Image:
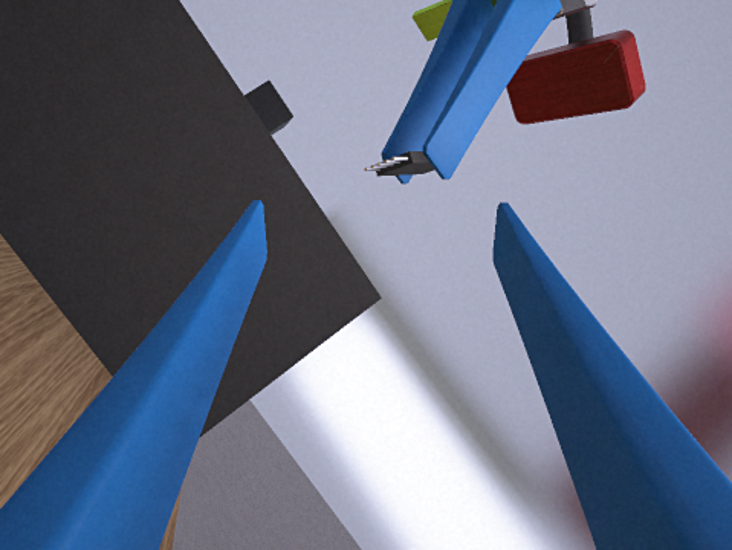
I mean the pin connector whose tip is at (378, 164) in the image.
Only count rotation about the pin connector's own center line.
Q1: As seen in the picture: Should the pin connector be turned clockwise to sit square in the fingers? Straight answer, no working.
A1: yes
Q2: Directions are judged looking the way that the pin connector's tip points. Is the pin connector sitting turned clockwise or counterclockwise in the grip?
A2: clockwise
